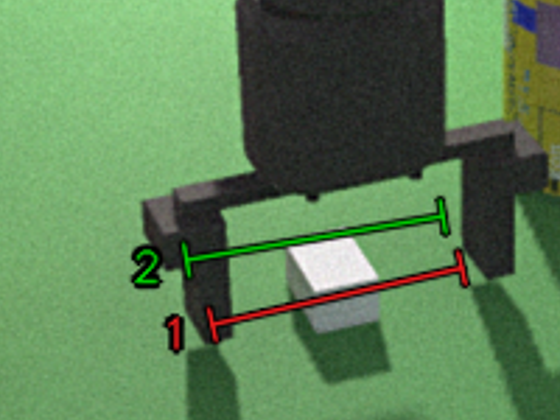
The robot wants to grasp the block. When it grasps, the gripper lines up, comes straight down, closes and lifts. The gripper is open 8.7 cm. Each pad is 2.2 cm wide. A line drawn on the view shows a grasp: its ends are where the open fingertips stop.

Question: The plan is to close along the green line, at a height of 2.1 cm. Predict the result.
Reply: The fingers miss it, and close on air.
